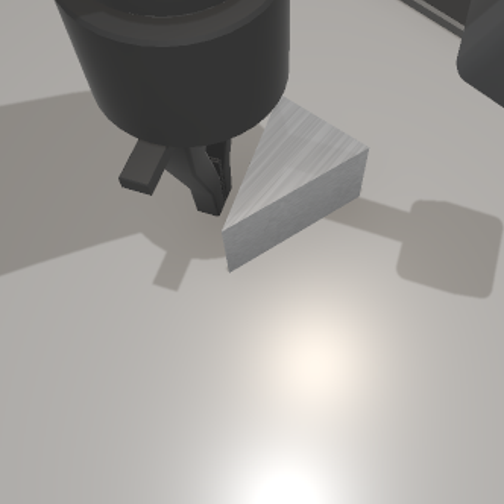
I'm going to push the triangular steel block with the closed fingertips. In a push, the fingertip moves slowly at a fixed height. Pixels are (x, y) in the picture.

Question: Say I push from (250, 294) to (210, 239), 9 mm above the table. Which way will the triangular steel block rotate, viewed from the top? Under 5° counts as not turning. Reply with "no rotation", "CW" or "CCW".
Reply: CW
